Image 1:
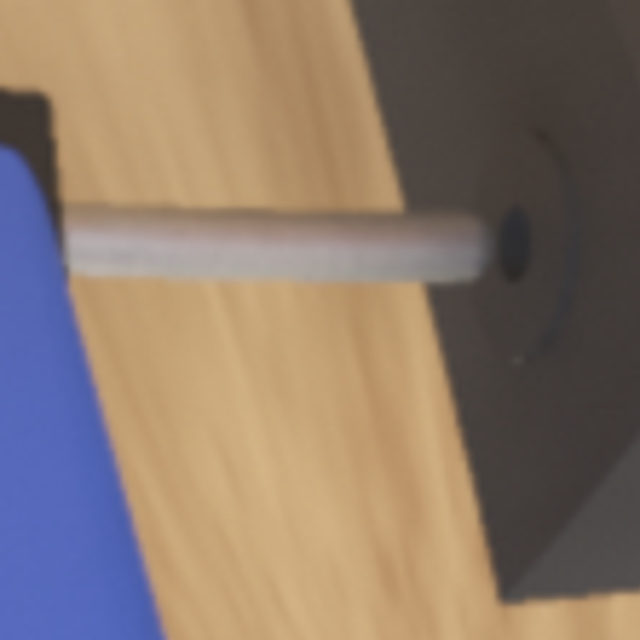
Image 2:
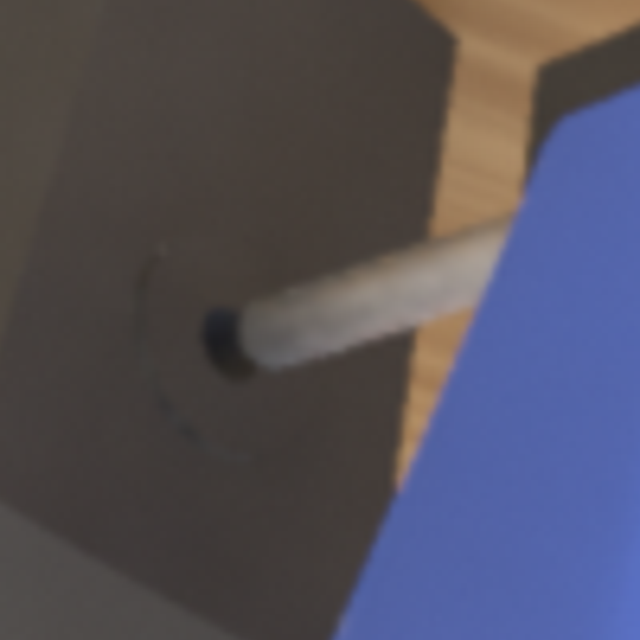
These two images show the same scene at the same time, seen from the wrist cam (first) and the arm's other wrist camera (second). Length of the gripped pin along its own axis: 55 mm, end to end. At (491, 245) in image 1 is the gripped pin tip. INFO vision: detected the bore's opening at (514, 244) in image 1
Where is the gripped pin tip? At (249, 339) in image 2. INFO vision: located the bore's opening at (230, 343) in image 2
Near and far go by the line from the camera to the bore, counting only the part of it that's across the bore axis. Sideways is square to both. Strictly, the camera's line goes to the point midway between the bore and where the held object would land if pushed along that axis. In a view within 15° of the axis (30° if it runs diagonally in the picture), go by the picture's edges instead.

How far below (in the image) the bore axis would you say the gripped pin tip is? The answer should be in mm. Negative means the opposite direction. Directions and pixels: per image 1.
0
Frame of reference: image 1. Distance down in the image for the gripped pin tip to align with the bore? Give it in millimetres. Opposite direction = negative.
0
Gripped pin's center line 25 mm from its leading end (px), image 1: (124, 240)
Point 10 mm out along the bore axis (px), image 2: (341, 307)
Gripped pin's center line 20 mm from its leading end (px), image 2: (486, 260)
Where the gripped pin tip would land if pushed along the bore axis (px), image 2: (231, 345)
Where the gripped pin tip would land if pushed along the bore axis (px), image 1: (514, 245)
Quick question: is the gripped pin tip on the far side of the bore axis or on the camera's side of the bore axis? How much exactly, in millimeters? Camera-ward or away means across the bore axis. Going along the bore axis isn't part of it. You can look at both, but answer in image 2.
0 mm
